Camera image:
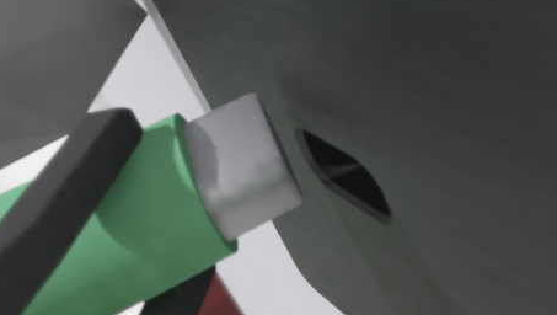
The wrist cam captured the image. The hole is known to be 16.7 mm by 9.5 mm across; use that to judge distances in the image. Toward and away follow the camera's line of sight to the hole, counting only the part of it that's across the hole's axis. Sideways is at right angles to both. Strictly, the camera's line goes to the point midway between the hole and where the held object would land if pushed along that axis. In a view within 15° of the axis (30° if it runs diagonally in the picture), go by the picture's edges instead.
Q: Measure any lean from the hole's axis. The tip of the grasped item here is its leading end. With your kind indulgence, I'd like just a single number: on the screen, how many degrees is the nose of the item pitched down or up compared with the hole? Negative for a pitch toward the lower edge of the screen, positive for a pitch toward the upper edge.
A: -11°
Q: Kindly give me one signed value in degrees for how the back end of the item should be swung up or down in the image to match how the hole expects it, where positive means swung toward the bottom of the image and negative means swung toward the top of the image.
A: +11°
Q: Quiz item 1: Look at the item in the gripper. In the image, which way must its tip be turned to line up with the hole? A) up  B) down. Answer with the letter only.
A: A
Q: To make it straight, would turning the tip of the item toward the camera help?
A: No
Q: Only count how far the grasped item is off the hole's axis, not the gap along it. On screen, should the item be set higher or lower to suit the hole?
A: lower
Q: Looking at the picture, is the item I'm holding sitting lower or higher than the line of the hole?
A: higher
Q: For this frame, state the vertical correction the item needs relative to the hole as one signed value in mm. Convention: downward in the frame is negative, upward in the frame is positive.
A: -7.4 mm
